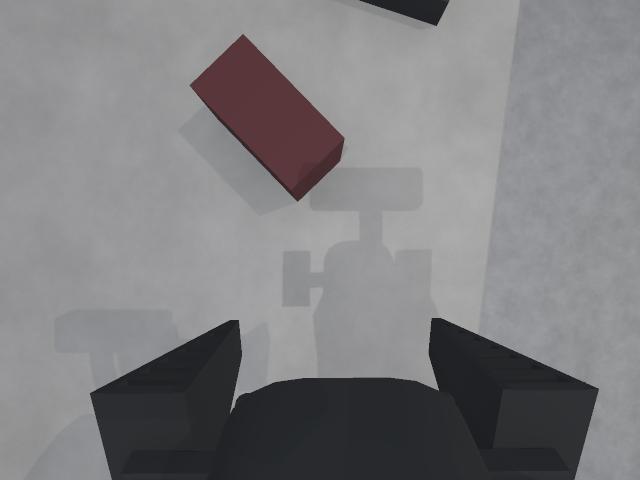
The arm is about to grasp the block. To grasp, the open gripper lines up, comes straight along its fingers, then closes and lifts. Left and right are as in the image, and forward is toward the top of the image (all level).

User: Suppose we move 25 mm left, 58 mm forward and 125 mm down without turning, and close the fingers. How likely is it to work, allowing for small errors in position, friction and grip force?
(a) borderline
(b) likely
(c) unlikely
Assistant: c

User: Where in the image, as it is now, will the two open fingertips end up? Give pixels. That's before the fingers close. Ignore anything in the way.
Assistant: (243, 203) and (337, 201)

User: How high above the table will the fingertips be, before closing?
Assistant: 46 mm

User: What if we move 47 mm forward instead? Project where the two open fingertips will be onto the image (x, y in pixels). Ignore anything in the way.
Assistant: (241, 193) and (429, 191)

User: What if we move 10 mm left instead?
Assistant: (209, 337) and (398, 336)
